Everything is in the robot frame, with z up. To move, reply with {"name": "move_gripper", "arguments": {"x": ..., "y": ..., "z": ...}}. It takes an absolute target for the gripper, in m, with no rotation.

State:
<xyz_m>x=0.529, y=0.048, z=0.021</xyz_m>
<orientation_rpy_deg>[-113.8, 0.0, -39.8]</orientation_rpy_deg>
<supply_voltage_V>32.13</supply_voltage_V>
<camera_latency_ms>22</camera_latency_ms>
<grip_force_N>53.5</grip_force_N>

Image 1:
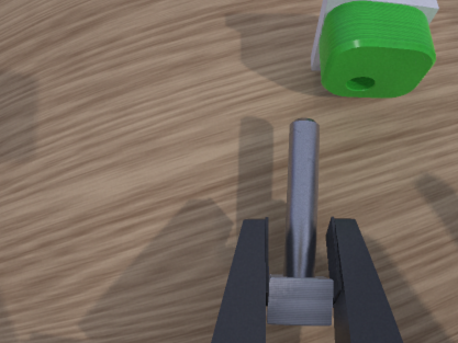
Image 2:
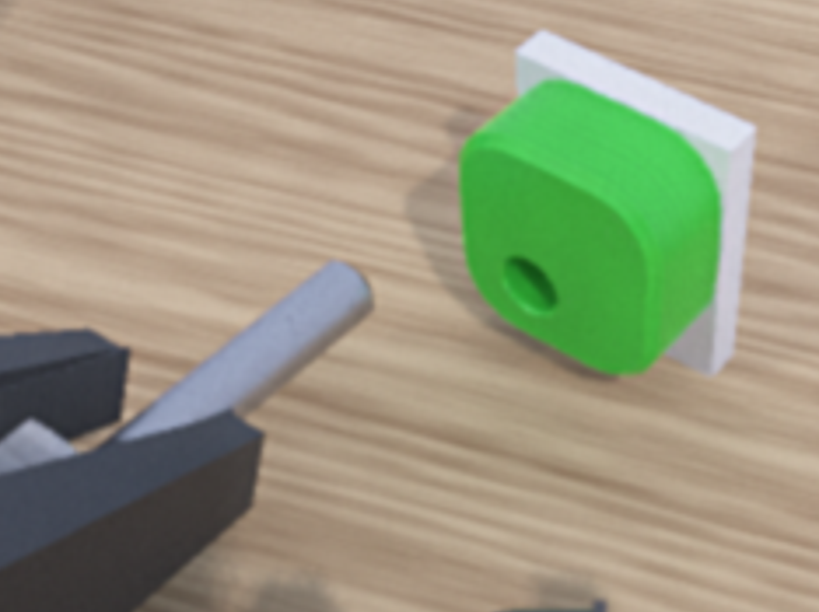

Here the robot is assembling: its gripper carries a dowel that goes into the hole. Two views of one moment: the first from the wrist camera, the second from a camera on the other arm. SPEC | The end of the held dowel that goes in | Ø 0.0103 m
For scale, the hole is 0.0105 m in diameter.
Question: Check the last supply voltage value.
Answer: 32.13 V

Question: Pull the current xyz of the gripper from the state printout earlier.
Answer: x=0.529, y=0.048, z=0.021
